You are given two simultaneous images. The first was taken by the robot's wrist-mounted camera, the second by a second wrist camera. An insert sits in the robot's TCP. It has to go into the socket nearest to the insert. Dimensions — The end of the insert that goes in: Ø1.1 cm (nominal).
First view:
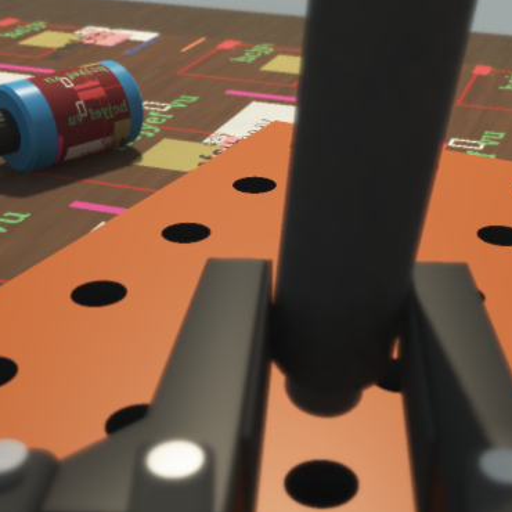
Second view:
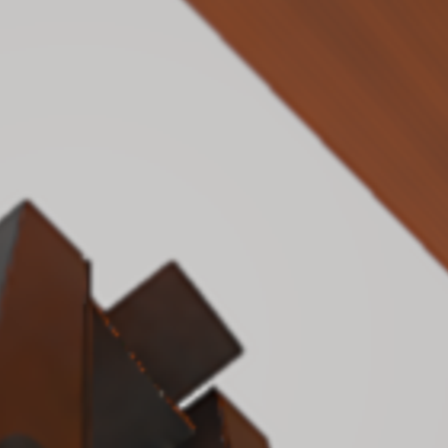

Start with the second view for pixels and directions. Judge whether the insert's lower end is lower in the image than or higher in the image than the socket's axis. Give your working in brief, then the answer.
Leading end at (210, 304), socket at (370, 162)
Gap along the axis ≈ 18.7 mm
Pushed straight in, it lands at (376, 172)
Its miss has a component of 11.4 px toward the bottom of the picture
Scale that way ≈ 11.47 px/mm
Offset = 11.4 / 11.47 = 1.0 mm
Answer: Lower
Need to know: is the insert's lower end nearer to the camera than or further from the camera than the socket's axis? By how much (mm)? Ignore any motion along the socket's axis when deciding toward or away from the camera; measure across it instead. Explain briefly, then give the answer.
The second view: leading end at (210, 304), socket at (370, 162)
The first view: leading end at (323, 389), socket at (321, 483)
Let g be the gap along the axis, d the offset away from the second view's camera, and s the offset downward in the second view
s ≈ 1.0 mm
In the second view it looks 18.8 mm out along the axis: 1.0 g - 0.06 d = 18.8
In the first view it looks 12.8 mm out along the axis: 0.76 g + 0.59 d - 0.25 s = 12.8
Solving: g = 18.7 mm, d = -1.9 mm
Answer: 1.9 mm nearer
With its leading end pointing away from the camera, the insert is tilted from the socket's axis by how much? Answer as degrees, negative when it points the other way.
14
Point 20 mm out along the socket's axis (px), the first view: (324, 372)
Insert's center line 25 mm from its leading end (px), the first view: (347, 249)
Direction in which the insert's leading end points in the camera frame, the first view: [-0.12, 0.75, 0.65]
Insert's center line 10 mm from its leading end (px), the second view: (123, 371)
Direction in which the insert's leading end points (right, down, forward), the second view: [0.78, -0.61, -0.07]
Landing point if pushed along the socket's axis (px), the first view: (320, 493)
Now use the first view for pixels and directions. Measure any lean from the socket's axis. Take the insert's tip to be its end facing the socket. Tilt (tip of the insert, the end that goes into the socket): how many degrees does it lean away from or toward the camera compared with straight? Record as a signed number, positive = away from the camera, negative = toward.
12°
